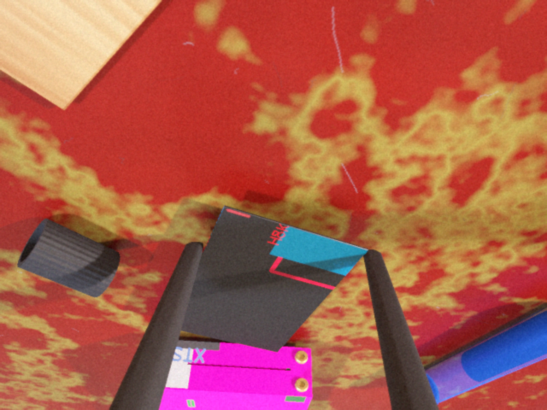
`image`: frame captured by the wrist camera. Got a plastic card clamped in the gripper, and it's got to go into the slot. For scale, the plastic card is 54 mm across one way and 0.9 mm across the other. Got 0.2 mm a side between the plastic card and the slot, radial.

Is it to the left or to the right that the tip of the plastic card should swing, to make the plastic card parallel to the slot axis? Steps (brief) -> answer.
Tip at (224, 339)
50 mm back along its center line: (262, 283)
If it were straight, that would be at (223, 286)
The difference has a component of 39.1 px to the right
At about 2.56 px/mm, that's 39.1 / 2.56 = 15.3 mm
Its tail end leans asin(15.3 / 50) = 18° that way, so its tip points to the left
=> right
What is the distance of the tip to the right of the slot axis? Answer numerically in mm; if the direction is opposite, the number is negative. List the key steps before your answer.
Tip at (224, 339), slot at (239, 366)
Gap along the axis ≈ 32.0 mm
Pushed straight in, it lands at (224, 364)
Its miss has a component of 14.7 px to the left
Scale that way ≈ 1.91 px/mm
Offset = 14.7 / 1.91 = 7.7 mm
=> -7.7
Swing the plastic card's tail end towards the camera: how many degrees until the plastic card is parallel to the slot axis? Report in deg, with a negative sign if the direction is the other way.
3
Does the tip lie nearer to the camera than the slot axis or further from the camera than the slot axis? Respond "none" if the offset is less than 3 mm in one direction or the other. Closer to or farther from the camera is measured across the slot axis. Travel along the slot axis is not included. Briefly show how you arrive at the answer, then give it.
Tip at (224, 339), slot at (239, 366)
Gap along the axis ≈ 32.0 mm
Pushed straight in, it lands at (224, 364)
Its miss has a component of 1.9 px further from the camera
Scale that way ≈ 1.89 px/mm
Offset = 1.9 / 1.89 = 1.0 mm
=> none
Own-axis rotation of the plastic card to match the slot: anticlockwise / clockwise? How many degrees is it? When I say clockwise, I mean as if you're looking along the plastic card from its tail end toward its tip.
1° anticlockwise
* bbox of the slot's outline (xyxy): [189, 362, 288, 370]
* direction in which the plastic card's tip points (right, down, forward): [-0.37, 0.65, 0.67]
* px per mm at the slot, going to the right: 1.9
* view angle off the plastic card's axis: 31°
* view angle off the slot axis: 20°
